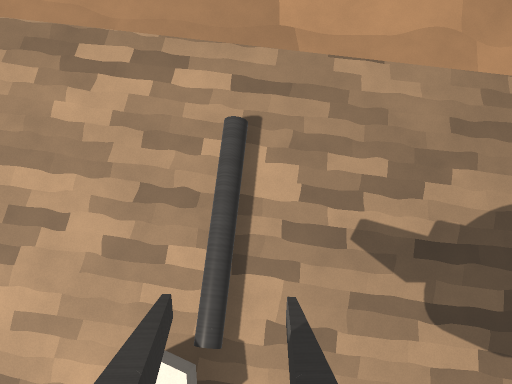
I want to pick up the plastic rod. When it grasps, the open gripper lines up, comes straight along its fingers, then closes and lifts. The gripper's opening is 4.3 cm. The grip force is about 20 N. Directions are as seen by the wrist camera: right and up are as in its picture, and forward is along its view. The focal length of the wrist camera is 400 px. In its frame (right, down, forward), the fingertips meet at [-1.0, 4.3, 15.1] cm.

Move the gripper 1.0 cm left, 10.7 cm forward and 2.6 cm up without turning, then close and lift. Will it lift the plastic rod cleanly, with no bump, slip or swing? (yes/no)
yes
